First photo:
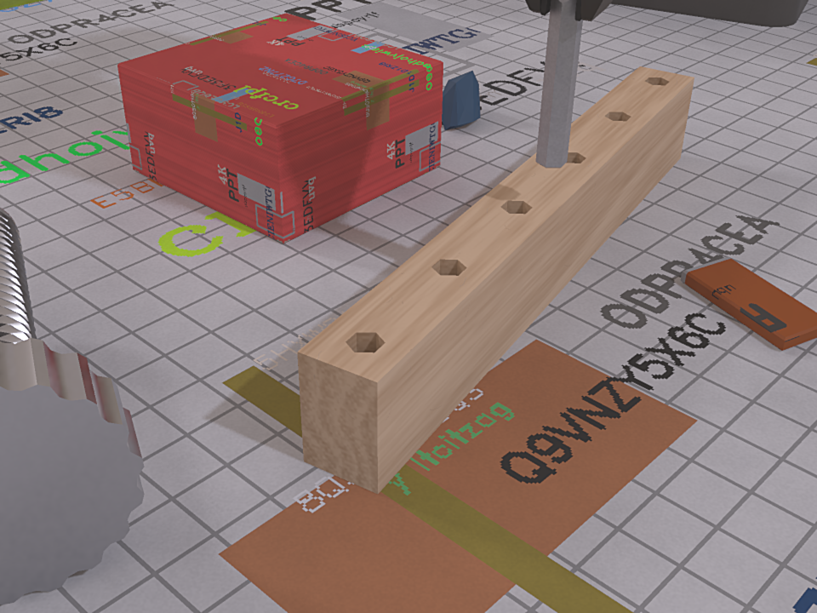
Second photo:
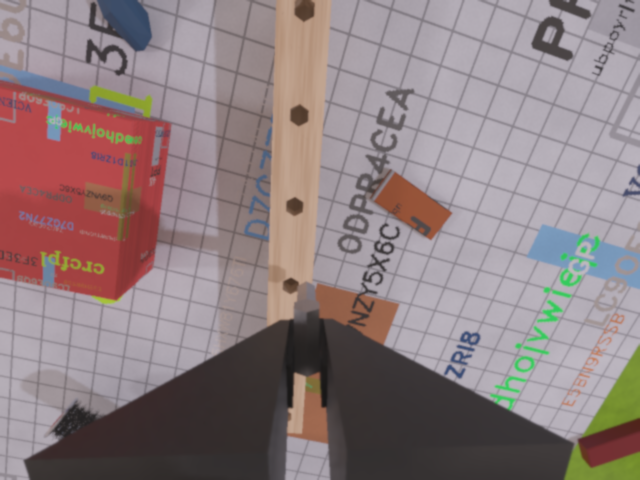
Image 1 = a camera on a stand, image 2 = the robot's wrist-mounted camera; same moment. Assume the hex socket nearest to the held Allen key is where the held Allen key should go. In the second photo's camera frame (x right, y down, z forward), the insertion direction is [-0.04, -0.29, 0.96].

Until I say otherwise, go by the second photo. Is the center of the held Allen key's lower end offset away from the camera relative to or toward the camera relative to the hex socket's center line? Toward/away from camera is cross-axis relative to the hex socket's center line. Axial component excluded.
Toward

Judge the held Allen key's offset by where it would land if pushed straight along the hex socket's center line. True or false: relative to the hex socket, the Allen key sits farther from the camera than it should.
False
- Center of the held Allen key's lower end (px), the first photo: (551, 163)
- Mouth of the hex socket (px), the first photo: (516, 207)
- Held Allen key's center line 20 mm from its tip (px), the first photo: (559, 83)
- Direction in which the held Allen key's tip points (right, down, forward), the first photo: [-0.02, 0.84, 0.54]
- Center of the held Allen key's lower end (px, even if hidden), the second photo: (306, 289)
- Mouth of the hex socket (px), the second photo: (290, 285)
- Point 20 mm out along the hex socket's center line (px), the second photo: (288, 308)
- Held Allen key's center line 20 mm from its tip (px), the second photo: (306, 314)
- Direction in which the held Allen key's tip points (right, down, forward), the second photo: [-0.04, -0.28, 0.96]
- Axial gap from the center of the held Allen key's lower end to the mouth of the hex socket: 1.18 cm
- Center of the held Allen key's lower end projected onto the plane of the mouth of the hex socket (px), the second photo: (306, 277)
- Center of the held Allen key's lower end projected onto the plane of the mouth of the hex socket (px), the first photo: (546, 207)
